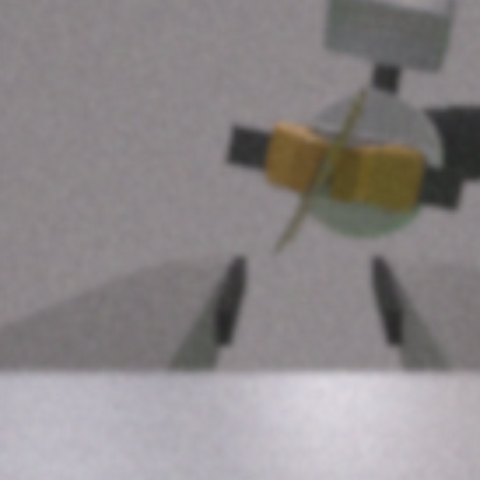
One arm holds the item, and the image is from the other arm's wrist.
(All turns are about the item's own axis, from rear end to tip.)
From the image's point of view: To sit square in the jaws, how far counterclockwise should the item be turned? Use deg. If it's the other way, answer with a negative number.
17

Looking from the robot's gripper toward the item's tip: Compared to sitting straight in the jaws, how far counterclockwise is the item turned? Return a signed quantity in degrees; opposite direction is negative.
17
